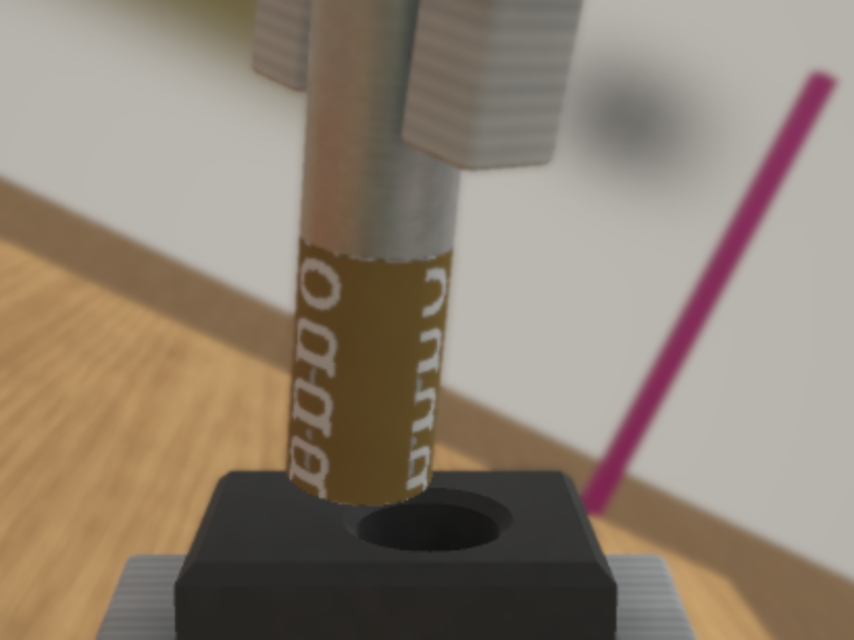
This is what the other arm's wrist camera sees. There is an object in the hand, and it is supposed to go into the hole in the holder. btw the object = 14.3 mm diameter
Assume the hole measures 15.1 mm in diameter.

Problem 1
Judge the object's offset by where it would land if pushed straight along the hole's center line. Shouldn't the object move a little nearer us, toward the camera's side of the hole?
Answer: No
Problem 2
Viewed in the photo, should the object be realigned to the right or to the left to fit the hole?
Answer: Right
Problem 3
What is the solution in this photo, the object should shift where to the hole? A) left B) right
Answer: B
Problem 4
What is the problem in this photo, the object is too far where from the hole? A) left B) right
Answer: A
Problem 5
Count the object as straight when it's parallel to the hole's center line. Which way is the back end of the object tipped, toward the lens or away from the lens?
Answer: Toward the lens
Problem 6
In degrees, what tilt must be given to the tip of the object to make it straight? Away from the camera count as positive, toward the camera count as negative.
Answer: -6.5°
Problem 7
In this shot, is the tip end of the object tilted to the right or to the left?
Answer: It's tilted to the left.
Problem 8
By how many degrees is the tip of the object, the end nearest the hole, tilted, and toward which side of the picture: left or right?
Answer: 4.6° to the left
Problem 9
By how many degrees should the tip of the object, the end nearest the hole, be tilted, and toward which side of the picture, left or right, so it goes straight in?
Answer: 4.6° to the right
